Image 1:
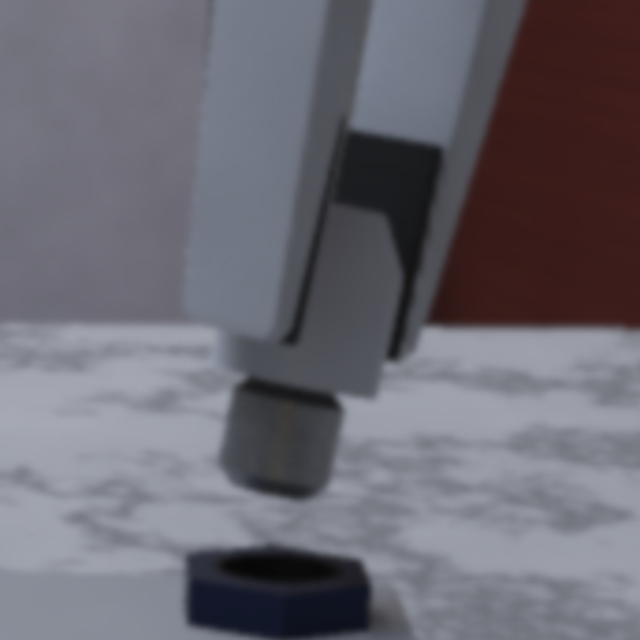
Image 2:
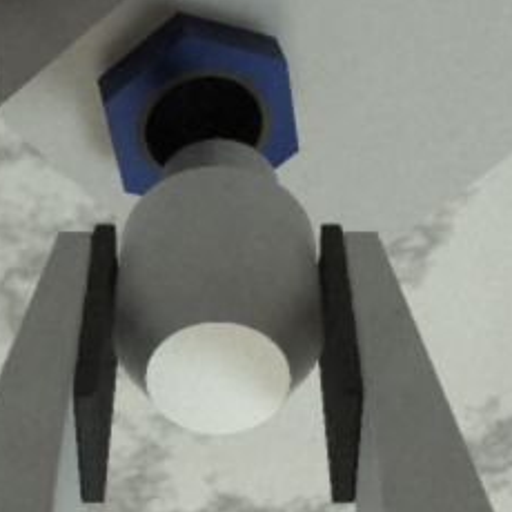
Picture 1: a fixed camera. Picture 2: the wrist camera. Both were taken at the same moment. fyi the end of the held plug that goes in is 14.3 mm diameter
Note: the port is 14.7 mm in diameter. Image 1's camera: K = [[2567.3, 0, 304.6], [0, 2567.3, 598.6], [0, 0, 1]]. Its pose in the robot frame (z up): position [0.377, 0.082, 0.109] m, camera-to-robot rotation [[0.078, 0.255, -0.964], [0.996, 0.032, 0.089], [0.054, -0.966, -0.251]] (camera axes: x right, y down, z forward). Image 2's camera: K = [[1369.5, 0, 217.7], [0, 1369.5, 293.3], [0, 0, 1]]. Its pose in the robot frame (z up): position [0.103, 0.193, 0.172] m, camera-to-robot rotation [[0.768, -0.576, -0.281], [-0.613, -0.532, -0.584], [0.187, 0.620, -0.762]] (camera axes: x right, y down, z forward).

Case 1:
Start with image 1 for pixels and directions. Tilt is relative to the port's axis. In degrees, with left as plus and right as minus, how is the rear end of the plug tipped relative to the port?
-9°
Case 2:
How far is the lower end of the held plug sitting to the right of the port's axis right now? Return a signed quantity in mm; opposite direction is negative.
-1.4
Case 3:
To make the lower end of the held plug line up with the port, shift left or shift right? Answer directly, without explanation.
right
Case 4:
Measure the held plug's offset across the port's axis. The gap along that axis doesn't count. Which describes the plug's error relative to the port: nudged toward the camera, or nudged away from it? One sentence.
It's nudged away from the camera.
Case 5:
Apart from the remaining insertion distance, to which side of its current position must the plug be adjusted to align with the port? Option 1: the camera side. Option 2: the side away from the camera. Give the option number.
1
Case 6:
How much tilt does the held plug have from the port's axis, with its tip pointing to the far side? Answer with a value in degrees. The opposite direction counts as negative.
-7
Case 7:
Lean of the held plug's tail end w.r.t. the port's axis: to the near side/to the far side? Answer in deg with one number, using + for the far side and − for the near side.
7
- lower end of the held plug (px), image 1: [269, 492]
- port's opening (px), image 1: [277, 568]
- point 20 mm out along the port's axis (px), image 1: [285, 410]
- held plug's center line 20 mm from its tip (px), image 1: [302, 333]
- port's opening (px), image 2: [204, 128]
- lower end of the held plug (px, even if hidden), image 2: [218, 184]
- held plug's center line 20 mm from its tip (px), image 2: [218, 282]
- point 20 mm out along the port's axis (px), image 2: [236, 224]
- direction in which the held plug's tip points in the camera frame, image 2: [0.00, -0.58, 0.81]
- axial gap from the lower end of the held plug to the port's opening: 9.4 mm
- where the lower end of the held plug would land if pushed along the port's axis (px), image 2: [203, 140]
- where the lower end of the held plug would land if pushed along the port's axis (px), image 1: [265, 565]
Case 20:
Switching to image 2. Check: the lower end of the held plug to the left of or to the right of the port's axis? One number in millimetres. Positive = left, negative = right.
0.5
